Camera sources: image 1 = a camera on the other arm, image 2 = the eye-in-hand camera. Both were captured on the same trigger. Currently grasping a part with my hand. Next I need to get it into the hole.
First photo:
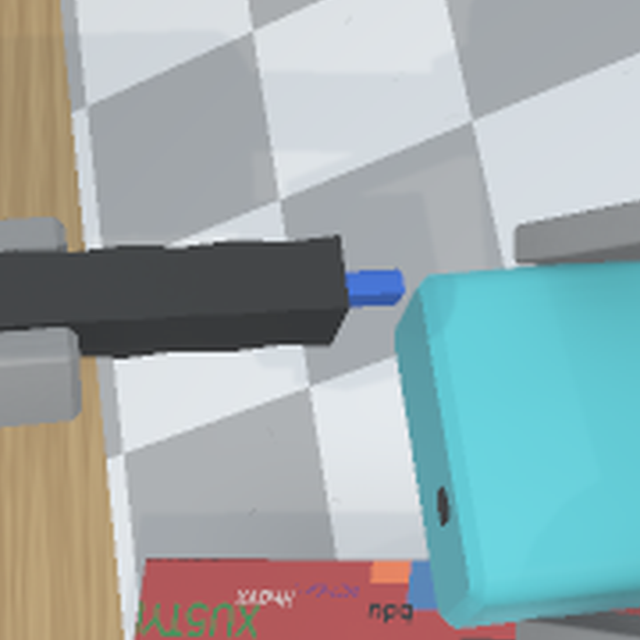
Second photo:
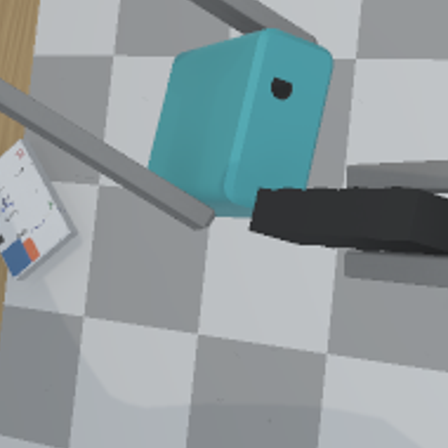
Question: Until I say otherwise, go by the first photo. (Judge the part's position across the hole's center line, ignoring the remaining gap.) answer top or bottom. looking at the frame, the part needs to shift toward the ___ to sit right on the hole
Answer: bottom

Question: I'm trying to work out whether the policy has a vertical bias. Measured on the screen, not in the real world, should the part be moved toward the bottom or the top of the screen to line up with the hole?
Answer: Bottom

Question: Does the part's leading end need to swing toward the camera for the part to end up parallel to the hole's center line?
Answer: Yes

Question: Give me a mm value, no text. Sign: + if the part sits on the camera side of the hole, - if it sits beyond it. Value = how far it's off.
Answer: -7.8

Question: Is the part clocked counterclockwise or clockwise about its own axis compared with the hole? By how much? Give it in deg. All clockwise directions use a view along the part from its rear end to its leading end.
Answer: Unclear from this view: somewhere between 17° clockwise and 11° counterclockwise. A closer look or another angle would help.
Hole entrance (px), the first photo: [443, 509]
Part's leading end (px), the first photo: [399, 288]
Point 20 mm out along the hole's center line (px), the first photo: [213, 533]
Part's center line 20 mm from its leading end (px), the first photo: [180, 300]
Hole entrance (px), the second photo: [281, 87]
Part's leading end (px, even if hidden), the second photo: [262, 216]
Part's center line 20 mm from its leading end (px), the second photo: [326, 218]
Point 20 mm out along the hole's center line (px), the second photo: [350, 75]
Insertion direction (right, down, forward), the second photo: [-0.47, 0.03, 0.88]
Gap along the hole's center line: 0.2 mm
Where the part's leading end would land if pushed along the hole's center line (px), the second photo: [261, 216]
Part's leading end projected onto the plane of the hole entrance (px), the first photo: [402, 288]

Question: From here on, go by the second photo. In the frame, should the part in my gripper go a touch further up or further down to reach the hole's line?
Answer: up
